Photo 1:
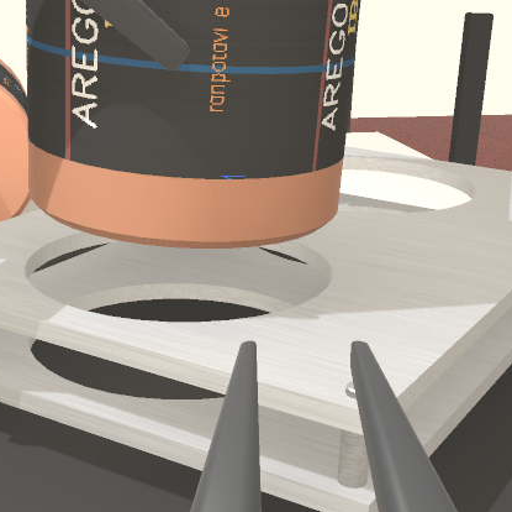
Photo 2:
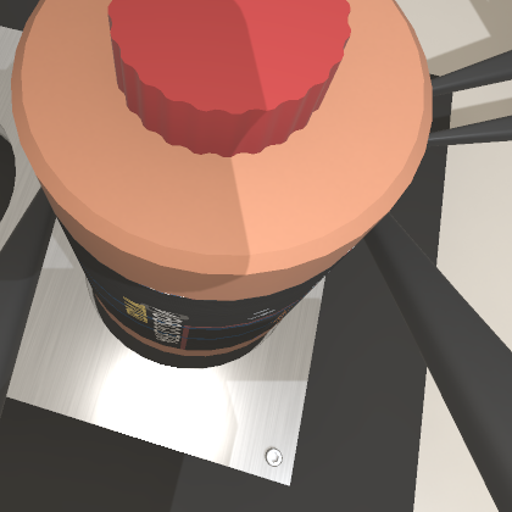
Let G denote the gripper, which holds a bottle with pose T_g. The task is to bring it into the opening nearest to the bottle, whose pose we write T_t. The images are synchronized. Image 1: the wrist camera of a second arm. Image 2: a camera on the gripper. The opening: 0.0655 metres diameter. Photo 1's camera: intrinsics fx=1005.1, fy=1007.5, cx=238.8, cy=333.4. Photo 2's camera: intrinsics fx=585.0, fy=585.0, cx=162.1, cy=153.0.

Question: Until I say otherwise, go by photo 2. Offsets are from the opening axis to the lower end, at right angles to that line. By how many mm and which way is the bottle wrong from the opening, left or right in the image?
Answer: 0.7 mm right

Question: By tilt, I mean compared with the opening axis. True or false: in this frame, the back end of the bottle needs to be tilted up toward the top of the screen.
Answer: False

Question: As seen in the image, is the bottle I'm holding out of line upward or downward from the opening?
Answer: upward

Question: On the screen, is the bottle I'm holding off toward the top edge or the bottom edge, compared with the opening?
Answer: top

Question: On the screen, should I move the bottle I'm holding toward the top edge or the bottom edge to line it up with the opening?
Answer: bottom
